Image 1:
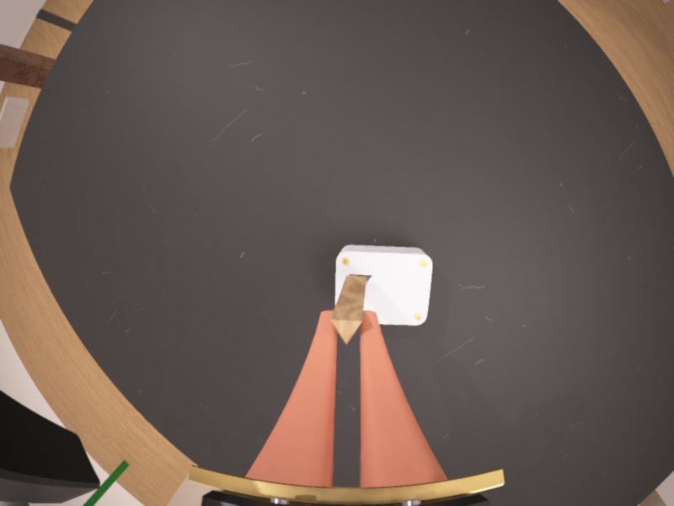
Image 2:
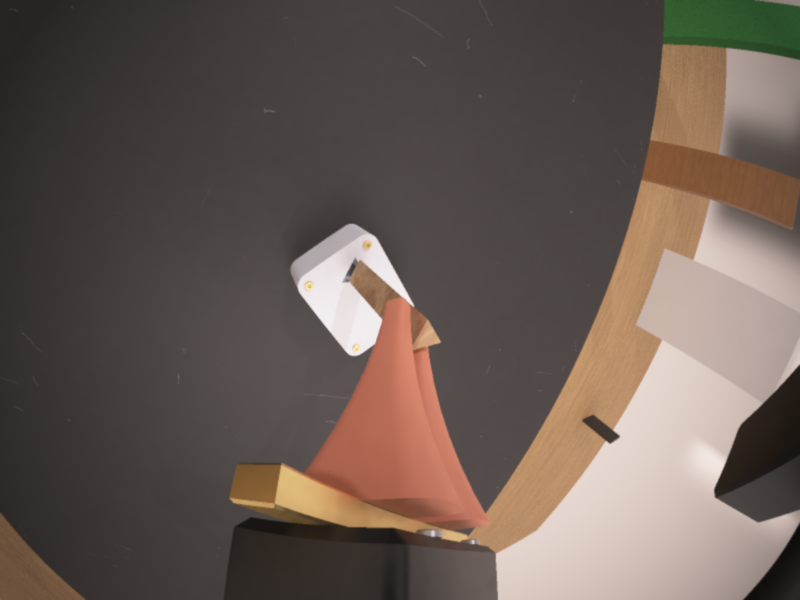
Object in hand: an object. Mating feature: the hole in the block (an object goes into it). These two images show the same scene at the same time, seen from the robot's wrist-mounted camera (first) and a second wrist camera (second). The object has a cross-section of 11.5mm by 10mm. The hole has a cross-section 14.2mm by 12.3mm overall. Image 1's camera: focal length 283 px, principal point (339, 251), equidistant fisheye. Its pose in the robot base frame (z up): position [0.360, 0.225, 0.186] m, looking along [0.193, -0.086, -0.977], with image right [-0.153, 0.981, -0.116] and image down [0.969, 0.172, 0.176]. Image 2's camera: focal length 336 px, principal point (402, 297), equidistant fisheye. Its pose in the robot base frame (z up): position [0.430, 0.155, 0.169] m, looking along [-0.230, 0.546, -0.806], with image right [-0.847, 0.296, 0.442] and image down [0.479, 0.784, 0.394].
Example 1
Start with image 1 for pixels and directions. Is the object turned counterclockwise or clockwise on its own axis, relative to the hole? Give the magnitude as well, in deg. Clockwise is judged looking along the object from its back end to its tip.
Counterclockwise, 2°
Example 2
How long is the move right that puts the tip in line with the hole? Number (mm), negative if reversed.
2.2
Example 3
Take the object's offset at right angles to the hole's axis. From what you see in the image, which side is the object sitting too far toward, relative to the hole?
The left
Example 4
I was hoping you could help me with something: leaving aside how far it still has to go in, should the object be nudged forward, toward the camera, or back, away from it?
back
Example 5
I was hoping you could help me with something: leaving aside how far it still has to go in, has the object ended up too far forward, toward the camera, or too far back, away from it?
forward
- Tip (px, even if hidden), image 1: (356, 281)
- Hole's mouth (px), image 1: (360, 281)
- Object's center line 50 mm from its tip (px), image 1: (349, 315)
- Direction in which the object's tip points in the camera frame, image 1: [0.12, -0.18, 0.98]
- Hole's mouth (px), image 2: (355, 273)
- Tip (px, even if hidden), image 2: (359, 272)
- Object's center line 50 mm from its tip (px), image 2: (408, 320)
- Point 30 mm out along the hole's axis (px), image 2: (379, 298)
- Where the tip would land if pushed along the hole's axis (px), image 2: (355, 268)
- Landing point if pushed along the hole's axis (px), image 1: (356, 278)
